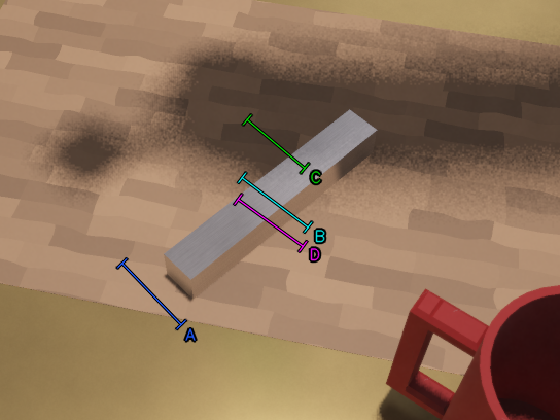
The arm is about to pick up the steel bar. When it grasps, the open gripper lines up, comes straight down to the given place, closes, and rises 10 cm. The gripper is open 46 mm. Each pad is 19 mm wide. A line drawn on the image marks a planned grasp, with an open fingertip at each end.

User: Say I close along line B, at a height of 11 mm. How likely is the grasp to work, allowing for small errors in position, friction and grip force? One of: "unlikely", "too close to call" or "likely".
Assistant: likely
